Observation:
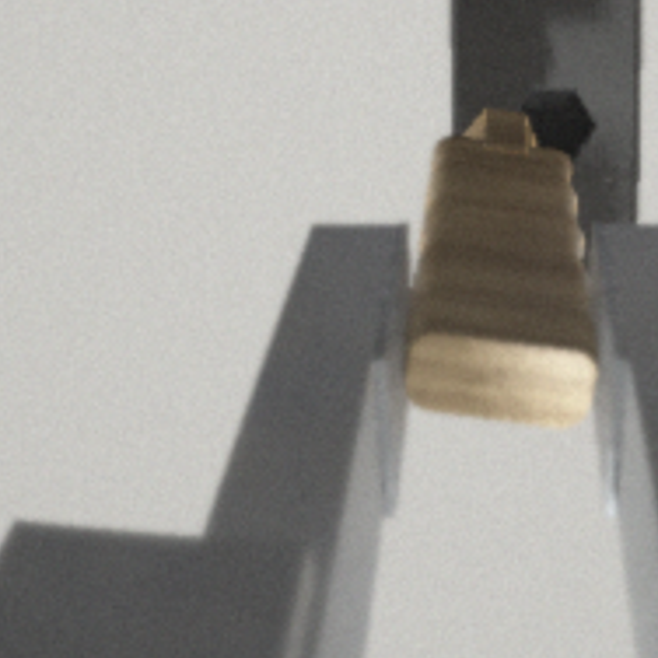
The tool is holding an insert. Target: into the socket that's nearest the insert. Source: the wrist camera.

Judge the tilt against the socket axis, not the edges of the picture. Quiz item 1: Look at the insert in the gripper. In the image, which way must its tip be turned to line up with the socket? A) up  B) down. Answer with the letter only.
B

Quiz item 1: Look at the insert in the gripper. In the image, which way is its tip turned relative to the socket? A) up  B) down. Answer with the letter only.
A

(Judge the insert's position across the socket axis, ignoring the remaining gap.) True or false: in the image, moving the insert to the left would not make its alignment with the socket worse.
False

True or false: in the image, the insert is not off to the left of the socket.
False

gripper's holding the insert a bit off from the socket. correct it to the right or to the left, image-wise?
to the right

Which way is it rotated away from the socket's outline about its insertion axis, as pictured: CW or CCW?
CW
